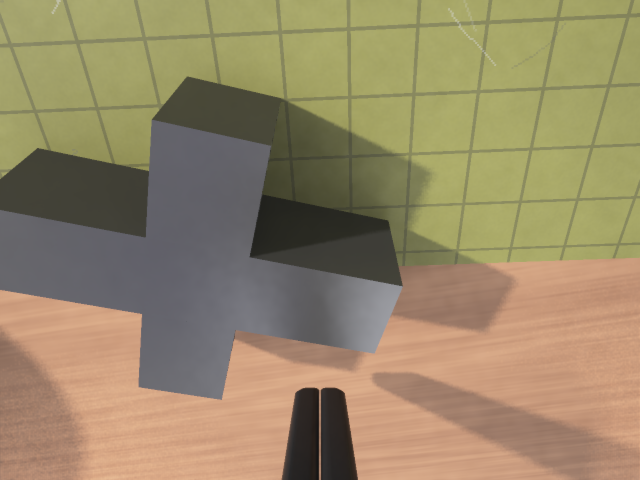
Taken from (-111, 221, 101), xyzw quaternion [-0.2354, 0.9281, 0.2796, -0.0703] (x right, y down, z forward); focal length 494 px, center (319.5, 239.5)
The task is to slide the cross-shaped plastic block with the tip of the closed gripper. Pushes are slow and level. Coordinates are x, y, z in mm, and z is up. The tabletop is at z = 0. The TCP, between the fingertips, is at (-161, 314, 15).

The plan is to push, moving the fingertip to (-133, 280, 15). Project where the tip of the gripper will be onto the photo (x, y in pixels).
(278, 261)

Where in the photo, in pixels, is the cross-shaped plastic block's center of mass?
(205, 250)

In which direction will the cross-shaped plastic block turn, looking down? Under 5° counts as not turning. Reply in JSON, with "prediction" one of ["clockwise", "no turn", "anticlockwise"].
{"prediction": "anticlockwise"}

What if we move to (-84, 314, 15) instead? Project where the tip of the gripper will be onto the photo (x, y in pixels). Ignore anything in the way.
(12, 282)
